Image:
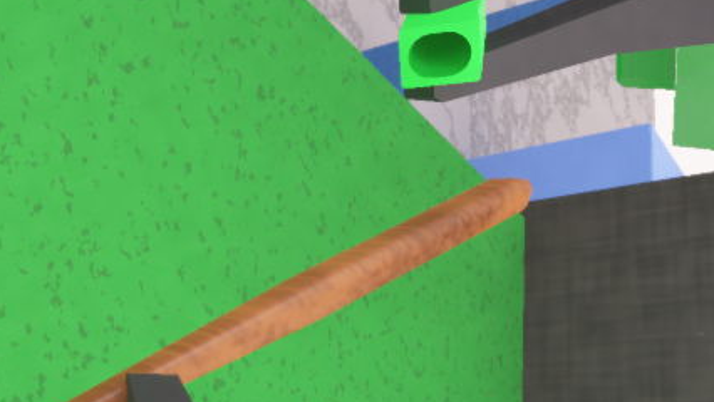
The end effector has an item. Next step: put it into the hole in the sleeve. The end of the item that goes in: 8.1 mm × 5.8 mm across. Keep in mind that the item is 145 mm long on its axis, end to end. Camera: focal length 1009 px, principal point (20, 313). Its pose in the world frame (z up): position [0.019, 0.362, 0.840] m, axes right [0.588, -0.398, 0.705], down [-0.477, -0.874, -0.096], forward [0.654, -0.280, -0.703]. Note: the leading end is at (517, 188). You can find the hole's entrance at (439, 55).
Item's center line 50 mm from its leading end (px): (317, 291)
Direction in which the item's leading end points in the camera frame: [0.79, -0.34, 0.50]
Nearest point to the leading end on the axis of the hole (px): (438, 58)
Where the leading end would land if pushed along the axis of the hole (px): (517, 183)
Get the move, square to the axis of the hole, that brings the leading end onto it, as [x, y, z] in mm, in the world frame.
[-1.4, 24.3, -5.5]
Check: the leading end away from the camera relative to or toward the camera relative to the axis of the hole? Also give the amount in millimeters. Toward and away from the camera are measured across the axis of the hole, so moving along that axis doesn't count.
Away, 21.1 mm
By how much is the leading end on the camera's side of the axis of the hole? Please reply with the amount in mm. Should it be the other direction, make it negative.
-21.1
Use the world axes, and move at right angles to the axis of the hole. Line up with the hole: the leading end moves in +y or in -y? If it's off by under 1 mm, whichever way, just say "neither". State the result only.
+y
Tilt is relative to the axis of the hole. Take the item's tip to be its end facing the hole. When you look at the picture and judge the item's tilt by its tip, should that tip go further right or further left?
The tip should go further left.
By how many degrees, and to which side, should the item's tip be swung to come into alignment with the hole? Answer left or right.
29.7 degrees, left
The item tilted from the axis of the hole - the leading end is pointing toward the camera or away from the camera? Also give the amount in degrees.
Toward, 0.6°
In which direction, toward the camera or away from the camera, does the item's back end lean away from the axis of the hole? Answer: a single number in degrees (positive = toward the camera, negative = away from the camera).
-0.6
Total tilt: 29.7°
